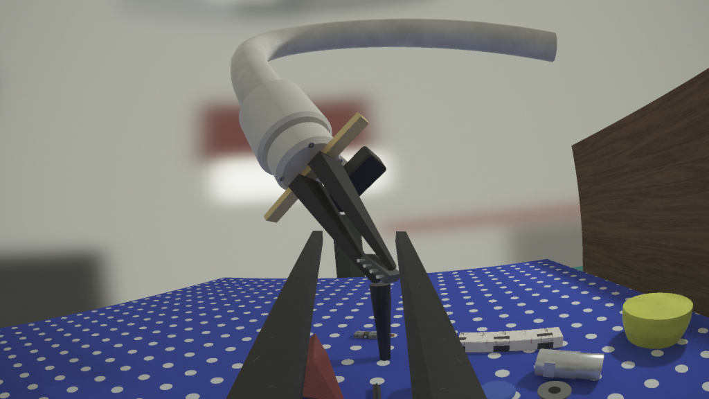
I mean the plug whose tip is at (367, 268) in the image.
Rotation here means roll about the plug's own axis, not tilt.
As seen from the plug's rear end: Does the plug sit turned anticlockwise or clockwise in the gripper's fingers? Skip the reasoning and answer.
Clockwise
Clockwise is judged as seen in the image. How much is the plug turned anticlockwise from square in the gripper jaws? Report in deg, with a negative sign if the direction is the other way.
+15
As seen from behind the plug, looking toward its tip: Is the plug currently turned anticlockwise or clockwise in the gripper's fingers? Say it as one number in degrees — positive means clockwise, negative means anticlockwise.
+15
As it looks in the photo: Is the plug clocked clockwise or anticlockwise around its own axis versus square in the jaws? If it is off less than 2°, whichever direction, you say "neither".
Anticlockwise
